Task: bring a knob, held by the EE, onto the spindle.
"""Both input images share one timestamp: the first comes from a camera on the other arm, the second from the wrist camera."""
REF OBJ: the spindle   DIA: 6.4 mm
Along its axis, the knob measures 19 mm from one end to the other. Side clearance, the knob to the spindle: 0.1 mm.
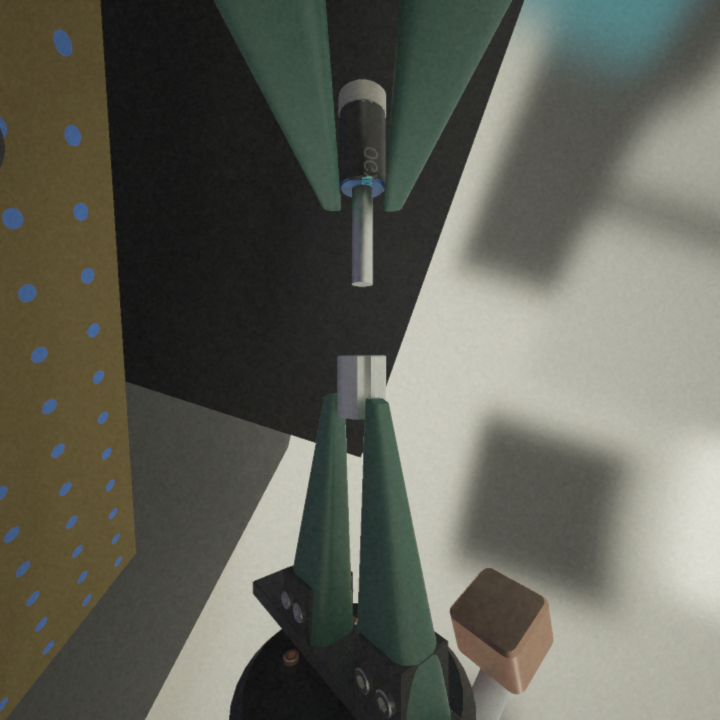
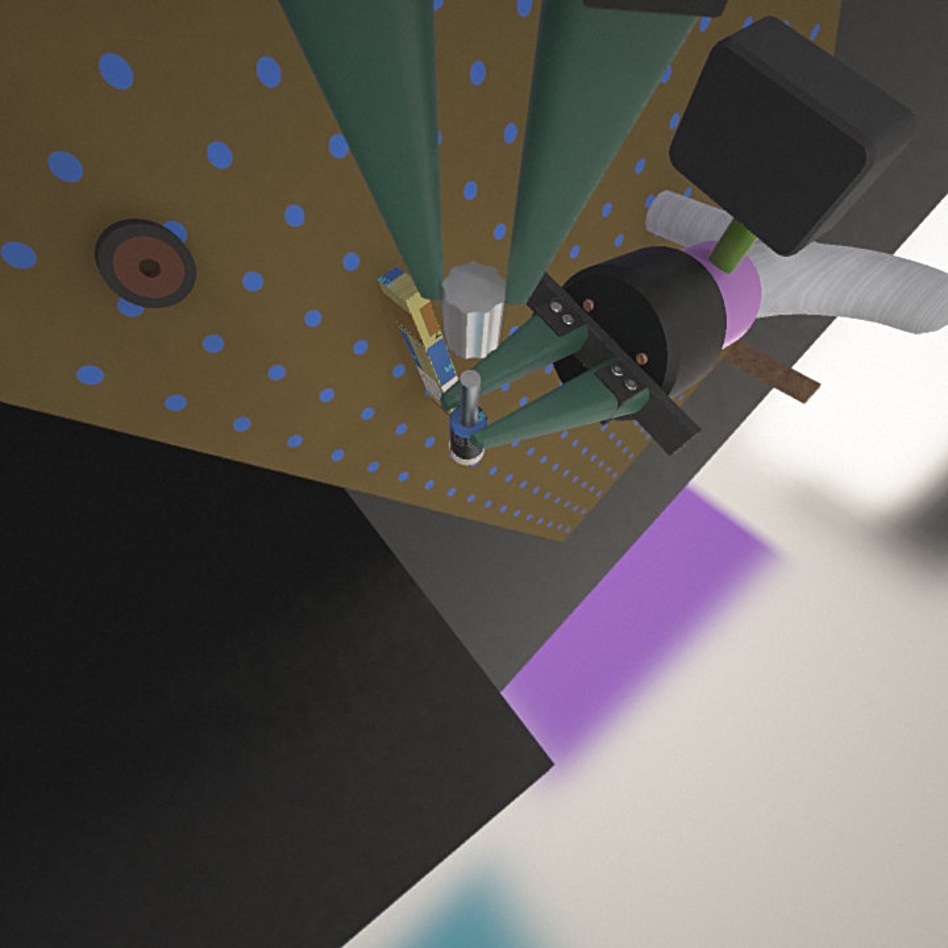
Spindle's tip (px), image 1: [362, 284]
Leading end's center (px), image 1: [362, 355]
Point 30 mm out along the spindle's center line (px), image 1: [362, 381]
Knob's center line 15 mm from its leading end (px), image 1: [362, 403]
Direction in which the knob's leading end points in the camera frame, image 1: [0.00, -1.00, 0.00]
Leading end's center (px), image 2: [472, 335]
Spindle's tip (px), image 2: [470, 378]
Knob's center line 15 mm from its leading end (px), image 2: [474, 298]
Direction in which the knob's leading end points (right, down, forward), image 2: [-0.05, 0.33, 0.94]
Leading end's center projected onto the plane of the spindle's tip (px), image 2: [470, 378]
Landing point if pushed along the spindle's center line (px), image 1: [362, 284]

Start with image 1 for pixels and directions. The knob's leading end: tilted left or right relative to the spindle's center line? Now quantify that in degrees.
0°

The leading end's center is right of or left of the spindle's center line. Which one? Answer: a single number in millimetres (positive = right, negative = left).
0.0

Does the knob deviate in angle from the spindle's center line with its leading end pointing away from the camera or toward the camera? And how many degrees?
0°

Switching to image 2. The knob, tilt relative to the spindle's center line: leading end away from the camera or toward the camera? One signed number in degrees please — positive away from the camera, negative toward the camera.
0
